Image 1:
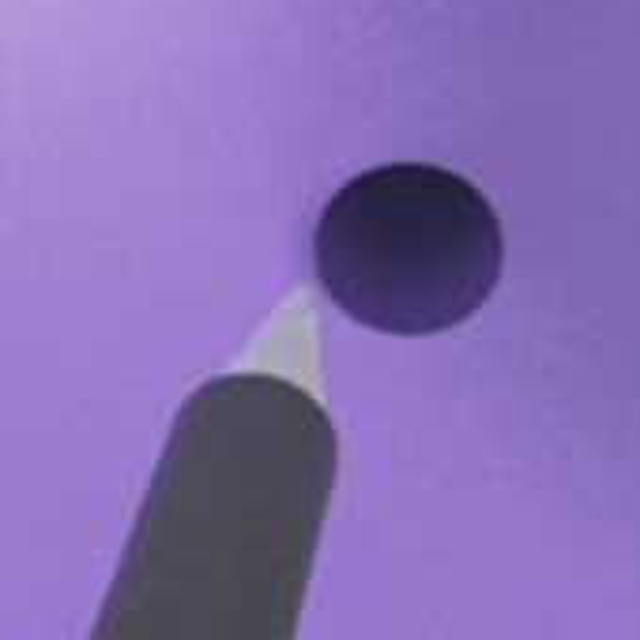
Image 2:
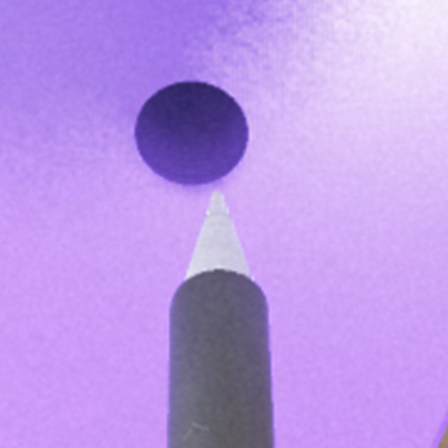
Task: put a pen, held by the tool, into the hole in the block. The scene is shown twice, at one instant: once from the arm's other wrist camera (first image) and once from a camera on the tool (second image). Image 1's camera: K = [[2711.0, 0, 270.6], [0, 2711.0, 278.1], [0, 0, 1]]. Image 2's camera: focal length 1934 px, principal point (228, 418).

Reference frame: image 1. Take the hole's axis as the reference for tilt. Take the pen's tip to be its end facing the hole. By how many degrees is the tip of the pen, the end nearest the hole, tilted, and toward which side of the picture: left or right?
4.2° to the right

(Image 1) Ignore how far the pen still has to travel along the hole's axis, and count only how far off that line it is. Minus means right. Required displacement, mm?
-7 mm

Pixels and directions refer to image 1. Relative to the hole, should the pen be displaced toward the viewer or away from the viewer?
Toward the viewer
